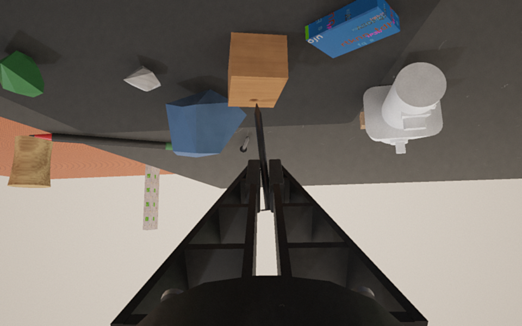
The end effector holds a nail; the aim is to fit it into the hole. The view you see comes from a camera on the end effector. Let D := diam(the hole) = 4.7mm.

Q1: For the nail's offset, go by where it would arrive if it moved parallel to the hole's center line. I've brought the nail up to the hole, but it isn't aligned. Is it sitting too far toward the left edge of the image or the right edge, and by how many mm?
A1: The right edge, 1.4 mm
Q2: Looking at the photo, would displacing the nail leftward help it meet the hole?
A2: Yes
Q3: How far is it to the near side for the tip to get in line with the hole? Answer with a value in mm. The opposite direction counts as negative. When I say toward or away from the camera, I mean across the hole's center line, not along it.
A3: 0.4
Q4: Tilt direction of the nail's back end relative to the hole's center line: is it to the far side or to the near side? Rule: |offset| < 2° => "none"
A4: none
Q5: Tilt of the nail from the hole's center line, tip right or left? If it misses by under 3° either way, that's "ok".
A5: left
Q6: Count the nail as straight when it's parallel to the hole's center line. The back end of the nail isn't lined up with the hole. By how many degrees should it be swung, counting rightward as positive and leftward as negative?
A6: -5°
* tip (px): [256, 103]
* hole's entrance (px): [254, 100]
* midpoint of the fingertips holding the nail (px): [264, 171]
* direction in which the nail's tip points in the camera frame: [-0.11, -0.98, 0.17]
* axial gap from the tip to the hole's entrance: 1.4 mm
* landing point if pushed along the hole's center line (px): [256, 100]
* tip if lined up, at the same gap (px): [254, 103]
